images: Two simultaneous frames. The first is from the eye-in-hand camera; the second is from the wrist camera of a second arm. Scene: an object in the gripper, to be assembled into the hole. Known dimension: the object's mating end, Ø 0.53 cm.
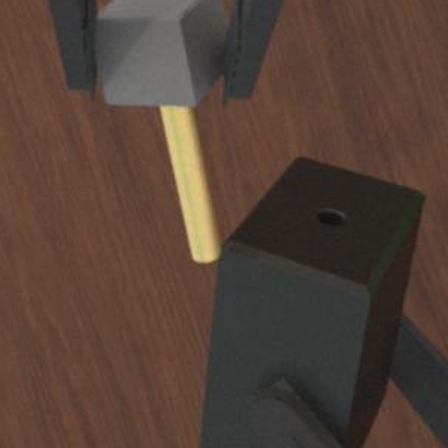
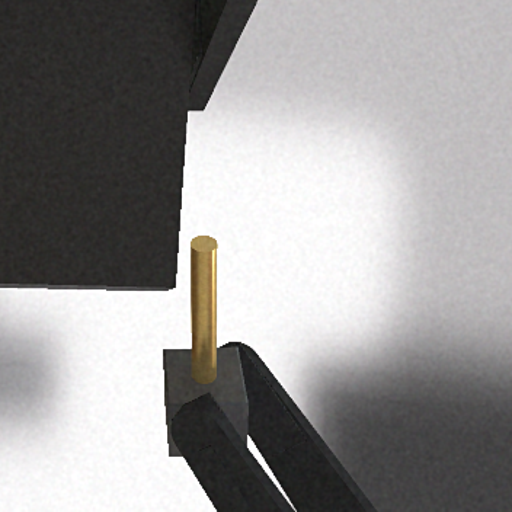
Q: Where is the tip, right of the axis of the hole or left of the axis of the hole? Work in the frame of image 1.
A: Left
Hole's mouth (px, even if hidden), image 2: x=52, y=256
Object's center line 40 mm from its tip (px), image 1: x=164, y=52

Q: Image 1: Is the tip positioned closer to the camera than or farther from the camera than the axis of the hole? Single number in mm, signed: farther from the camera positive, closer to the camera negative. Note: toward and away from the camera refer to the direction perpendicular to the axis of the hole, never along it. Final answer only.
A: -24
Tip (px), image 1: x=206, y=253
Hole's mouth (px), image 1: x=331, y=217
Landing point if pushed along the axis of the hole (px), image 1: x=205, y=267
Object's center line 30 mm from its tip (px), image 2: x=203, y=359
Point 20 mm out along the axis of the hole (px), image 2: x=48, y=358
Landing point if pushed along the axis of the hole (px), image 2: x=205, y=228

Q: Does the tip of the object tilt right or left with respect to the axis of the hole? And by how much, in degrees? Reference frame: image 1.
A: Right, 15°

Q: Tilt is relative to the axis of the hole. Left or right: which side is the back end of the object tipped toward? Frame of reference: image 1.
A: Left
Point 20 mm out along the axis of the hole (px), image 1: x=344, y=129
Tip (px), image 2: x=203, y=243
